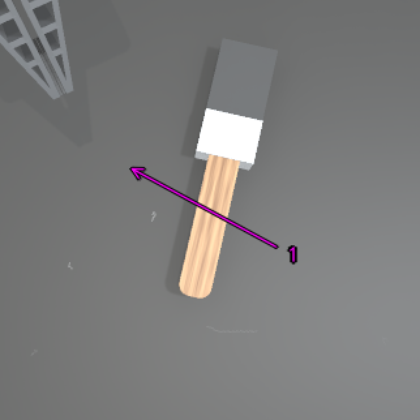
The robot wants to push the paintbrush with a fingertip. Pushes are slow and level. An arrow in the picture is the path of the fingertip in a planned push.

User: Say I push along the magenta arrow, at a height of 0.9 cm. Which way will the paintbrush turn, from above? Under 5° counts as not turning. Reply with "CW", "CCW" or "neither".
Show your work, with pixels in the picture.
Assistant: The push goes from [276, 246] to [132, 168].
In the picture, it goes mostly left.
The center of mass is at [224, 155].
The push's line passes below the center of mass.
Pushing left, below the center of mass, turns it clockwise.
Answer: CW
